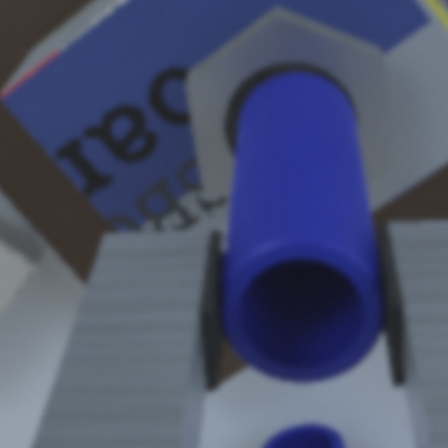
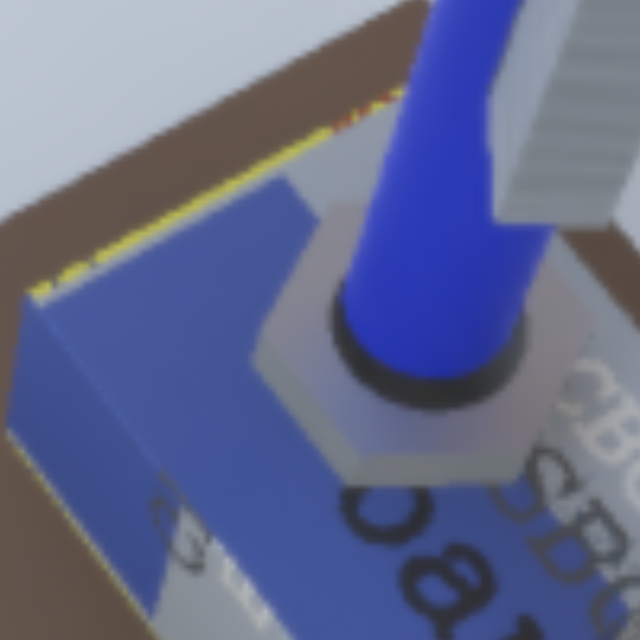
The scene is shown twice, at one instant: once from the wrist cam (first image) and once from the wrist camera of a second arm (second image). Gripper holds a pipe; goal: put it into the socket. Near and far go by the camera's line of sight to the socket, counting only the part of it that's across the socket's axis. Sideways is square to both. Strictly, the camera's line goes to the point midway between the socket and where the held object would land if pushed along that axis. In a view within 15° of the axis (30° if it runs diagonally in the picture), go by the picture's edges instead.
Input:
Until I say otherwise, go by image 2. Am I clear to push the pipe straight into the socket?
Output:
Yes. It's lined up and straight, so guide it straight in.
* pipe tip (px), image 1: [297, 128]
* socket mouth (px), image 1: [290, 125]
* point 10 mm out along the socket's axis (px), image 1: [290, 149]
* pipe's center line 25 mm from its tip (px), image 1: [298, 195]
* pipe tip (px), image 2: [430, 302]
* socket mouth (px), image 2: [429, 324]
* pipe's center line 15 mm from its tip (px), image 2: [462, 212]
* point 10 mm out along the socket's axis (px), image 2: [450, 267]
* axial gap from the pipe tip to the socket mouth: 2 mm
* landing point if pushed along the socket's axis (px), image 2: [424, 316]
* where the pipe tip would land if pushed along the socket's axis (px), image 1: [297, 123]
